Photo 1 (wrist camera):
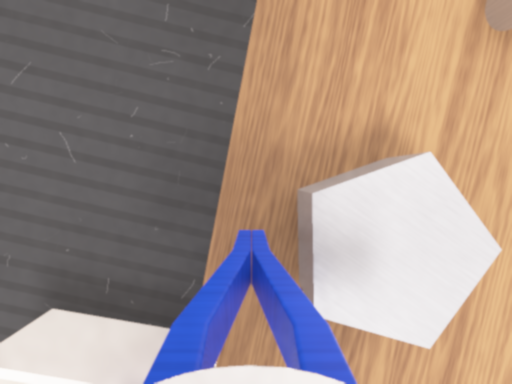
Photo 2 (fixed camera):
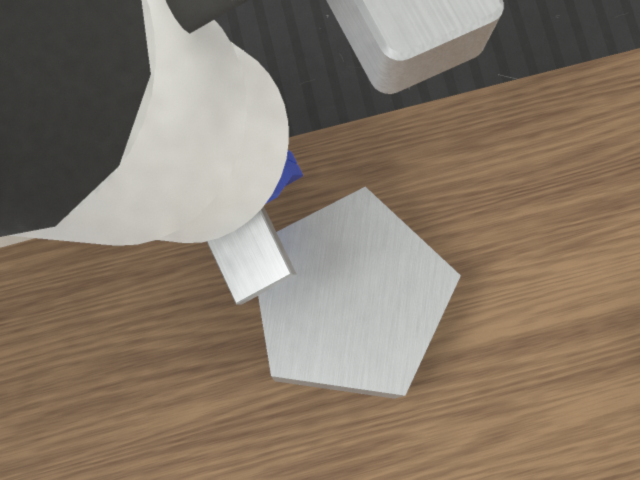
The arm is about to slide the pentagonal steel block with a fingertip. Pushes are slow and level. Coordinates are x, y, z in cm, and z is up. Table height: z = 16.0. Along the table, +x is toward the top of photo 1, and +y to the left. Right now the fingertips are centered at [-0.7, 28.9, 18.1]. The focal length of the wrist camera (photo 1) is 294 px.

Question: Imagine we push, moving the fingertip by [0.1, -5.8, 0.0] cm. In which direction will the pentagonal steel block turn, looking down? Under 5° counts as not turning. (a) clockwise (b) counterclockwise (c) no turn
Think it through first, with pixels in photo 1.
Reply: The push goes from [251, 246] to [368, 244].
In photo 1, it goes mostly right.
The center of mass is at [377, 242].
The push's line passes through the center of mass.
Pushing right, through the center of mass, slides it with almost no turn.
Answer: c

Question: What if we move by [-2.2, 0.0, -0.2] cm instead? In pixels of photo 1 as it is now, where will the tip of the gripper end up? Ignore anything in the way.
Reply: [251, 289]

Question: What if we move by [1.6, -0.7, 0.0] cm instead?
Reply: [266, 213]
